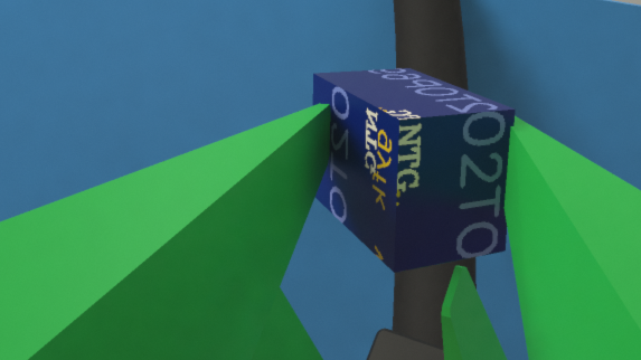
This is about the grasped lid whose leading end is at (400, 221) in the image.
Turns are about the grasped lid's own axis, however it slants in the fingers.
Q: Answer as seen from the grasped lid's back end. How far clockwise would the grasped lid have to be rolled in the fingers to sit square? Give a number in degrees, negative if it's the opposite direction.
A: +30
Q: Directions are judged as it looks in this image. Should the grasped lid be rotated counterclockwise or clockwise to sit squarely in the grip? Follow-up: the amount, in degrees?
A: 30 deg clockwise
